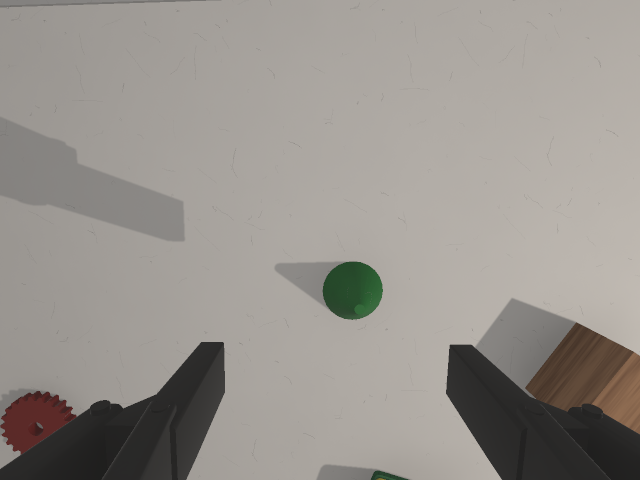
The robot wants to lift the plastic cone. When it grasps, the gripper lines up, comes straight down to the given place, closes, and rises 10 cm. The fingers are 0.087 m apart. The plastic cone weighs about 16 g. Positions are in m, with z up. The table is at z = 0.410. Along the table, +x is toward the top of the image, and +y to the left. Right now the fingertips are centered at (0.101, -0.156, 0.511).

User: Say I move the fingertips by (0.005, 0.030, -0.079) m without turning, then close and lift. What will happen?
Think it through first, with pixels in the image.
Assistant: Open fingertips: (206, 295) and (351, 297)
Their height above the table: 0.022 m
Way in: a finger hits the plastic cone at (362, 313).
Answer: A finger hits the plastic cone on the way in.

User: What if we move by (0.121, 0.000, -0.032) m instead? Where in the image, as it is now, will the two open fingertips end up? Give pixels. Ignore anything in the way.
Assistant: (232, 64) and (435, 69)

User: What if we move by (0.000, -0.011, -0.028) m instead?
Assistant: (263, 337) and (449, 339)

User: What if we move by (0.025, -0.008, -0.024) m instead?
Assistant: (253, 288) and (447, 291)

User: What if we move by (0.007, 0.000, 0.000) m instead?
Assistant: (224, 349) and (448, 351)

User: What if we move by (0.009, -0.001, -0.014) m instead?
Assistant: (233, 331) and (437, 333)

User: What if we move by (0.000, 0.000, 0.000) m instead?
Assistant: (224, 367) and (447, 369)

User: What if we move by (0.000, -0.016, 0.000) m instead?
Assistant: (266, 367) and (488, 369)

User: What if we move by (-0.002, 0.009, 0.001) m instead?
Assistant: (199, 374) and (424, 376)
